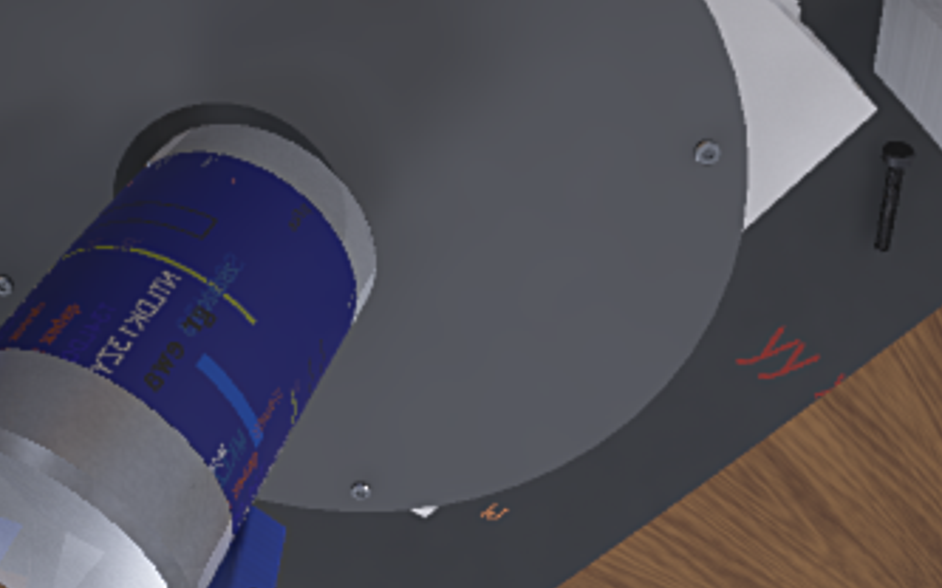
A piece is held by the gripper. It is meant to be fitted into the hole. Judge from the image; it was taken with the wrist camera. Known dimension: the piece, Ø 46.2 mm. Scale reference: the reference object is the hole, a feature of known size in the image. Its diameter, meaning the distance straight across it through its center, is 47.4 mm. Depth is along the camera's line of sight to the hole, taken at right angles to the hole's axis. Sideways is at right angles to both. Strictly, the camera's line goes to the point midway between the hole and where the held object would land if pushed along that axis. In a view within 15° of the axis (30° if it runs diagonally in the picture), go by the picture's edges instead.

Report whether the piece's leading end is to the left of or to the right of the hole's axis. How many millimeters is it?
Right, 7.0 mm
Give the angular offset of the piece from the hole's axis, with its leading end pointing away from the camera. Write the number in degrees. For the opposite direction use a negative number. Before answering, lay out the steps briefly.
Leading end at [260, 229]
50 mm back along its center line: [118, 426]
If it were straight, that would be at [185, 405]
The difference has a component of 55.6 px further from the camera
At about 4.97 px/mm, that's 55.6 / 4.97 = 11.2 mm
Its rear end leans asin(11.2 / 50) = 13° that way, so its leading end points nearer to the camera
Answer: -13
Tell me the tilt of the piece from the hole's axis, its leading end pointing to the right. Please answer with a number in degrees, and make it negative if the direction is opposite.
+9
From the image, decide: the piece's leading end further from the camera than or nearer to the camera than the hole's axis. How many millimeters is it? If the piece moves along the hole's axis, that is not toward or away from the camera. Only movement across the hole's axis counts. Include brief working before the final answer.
Leading end at [260, 229], hole at [226, 214]
Gap along the axis ≈ 12.8 mm
Pushed straight in, it lands at [275, 196]
Its miss has a component of 36.8 px nearer to the camera
Scale that way ≈ 4.45 px/mm
Offset = 36.8 / 4.45 = 8.3 mm
Answer: Nearer, 8.3 mm
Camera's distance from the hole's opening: 19.4 cm
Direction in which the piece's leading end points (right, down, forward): [0.28, -0.74, 0.62]
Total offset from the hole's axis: 10.8 mm
